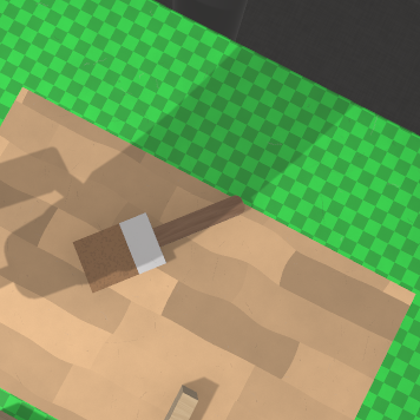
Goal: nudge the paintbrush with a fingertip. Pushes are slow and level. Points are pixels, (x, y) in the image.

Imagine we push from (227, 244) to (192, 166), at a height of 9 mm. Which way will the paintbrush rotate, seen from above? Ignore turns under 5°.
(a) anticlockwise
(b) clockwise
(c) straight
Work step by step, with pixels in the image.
In the image, it goes mostly up.
The center of mass is at (148, 241).
The push's line passes right of the center of mass.
Pushing up, right of the center of mass, turns it counterclockwise.
Answer: a
